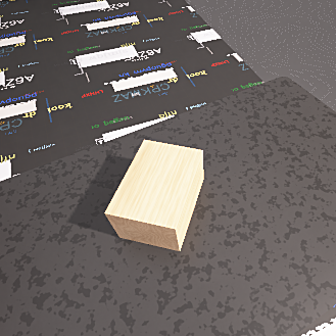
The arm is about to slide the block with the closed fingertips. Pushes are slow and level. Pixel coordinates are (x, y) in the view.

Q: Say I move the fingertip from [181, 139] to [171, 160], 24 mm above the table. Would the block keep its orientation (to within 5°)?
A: Yes.
